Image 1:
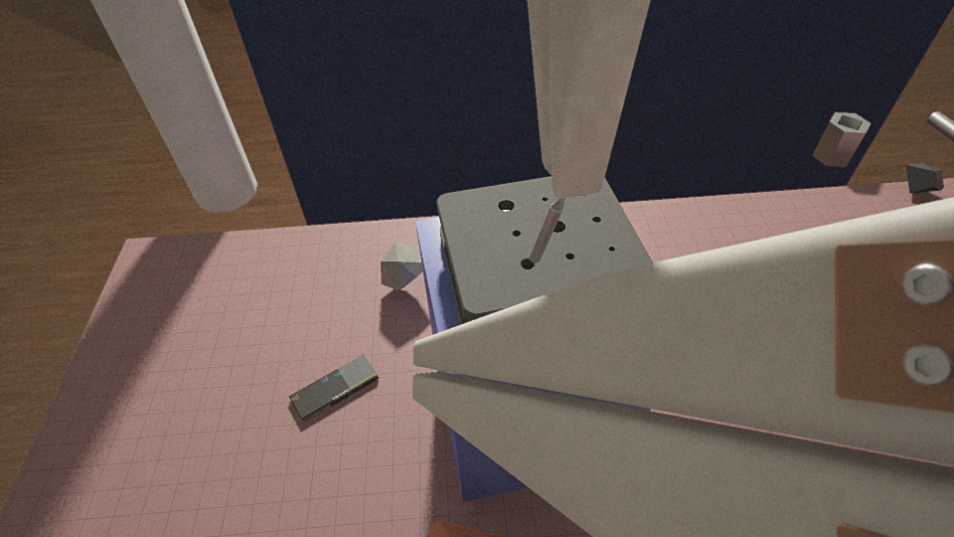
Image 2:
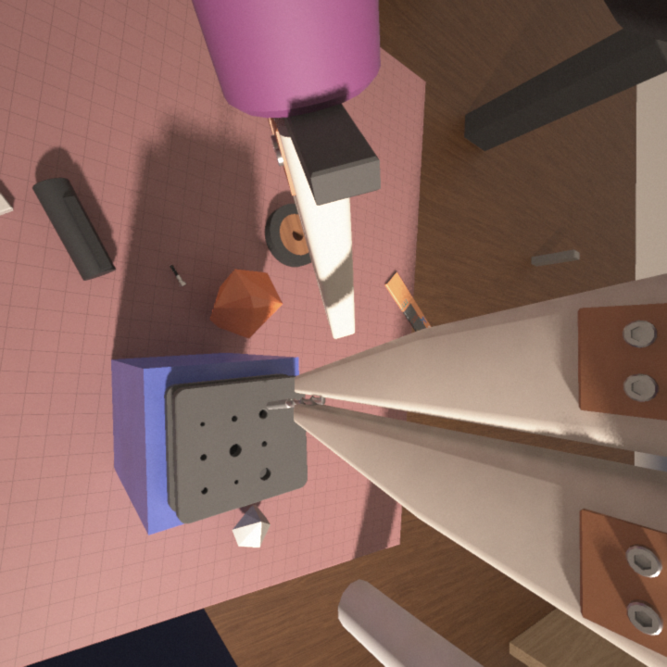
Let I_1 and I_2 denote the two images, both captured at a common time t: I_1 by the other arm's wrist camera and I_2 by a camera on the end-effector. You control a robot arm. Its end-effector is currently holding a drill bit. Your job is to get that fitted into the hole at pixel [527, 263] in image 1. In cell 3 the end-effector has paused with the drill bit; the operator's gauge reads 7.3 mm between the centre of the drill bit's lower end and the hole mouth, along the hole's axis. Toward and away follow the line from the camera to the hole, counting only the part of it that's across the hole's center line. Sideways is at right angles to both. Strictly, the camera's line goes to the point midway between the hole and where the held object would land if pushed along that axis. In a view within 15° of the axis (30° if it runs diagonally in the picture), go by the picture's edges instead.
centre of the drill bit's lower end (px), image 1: x=534, y=258
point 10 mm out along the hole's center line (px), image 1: x=529, y=240
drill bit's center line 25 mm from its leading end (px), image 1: x=558, y=204
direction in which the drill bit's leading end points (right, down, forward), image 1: [-0.15, 0.53, 0.83]
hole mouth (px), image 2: x=263, y=413
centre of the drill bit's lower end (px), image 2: x=269, y=405
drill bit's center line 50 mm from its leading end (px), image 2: x=318, y=399
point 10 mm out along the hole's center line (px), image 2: x=274, y=417
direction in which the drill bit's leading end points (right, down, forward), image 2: [-0.47, 0.21, 0.86]
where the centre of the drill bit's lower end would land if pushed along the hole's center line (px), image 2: x=262, y=403
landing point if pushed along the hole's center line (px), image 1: x=533, y=275
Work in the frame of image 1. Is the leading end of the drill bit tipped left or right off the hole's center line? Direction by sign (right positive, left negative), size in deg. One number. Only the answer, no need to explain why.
-11
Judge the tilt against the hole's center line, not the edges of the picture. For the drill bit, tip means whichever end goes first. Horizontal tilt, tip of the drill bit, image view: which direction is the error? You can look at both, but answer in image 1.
Left
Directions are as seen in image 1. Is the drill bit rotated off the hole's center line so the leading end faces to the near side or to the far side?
far side
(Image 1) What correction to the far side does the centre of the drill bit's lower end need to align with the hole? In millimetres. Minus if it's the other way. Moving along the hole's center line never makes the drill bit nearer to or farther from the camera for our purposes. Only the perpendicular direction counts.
+4
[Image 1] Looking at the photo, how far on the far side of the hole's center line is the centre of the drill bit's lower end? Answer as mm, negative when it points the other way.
-4
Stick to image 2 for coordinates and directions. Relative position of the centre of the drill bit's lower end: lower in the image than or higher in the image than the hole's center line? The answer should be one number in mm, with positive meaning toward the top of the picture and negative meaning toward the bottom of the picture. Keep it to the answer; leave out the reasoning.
+4
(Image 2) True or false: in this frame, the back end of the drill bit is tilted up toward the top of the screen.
True
